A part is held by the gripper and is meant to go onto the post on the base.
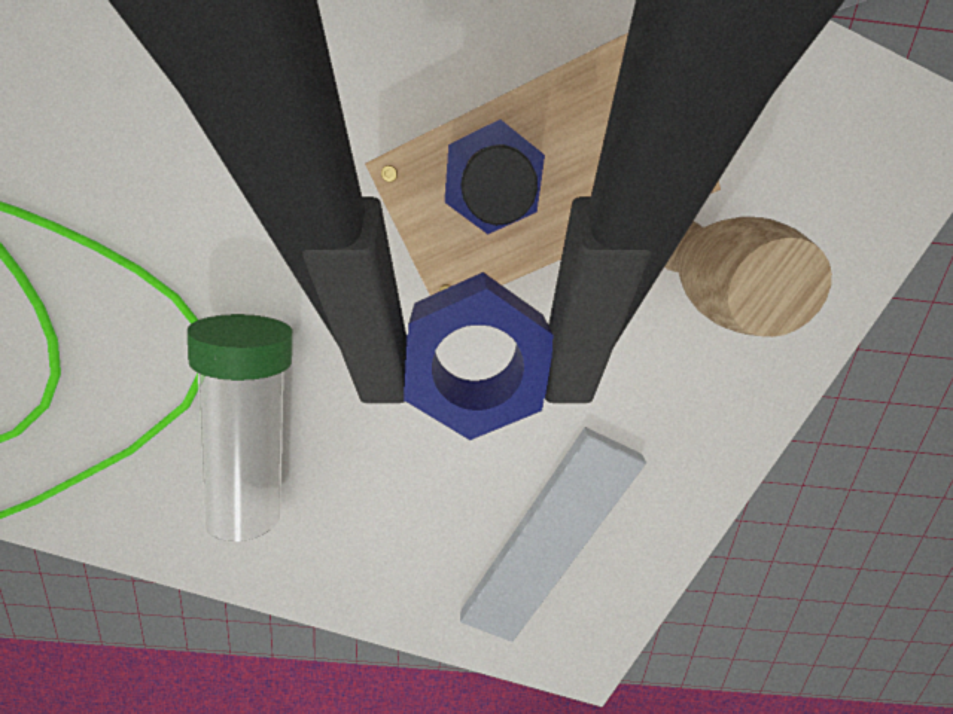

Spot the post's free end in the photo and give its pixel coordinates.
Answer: (499, 186)
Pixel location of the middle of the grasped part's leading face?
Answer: (475, 343)
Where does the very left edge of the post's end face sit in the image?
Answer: (463, 186)
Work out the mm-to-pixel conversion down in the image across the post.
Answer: 5.2
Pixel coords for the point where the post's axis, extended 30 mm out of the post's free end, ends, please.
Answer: (508, 197)
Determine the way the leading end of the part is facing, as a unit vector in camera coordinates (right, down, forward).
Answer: [-0.04, -0.37, 0.93]
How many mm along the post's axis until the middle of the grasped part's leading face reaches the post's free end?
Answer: Can't tell exactly from nearly end-on: about 7 to 19 mm. A side view would help.
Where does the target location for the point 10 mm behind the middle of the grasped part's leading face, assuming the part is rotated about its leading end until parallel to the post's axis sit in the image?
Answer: (475, 361)
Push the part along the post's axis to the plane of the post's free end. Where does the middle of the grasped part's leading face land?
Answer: (475, 326)
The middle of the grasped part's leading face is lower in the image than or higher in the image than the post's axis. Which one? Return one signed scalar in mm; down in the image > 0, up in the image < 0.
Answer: 30
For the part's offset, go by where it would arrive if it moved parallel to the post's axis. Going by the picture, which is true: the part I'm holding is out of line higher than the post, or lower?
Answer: lower
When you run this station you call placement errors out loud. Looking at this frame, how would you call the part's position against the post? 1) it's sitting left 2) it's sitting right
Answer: 1
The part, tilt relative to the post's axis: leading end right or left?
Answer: left
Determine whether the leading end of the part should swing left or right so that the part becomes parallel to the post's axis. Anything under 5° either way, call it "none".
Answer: none
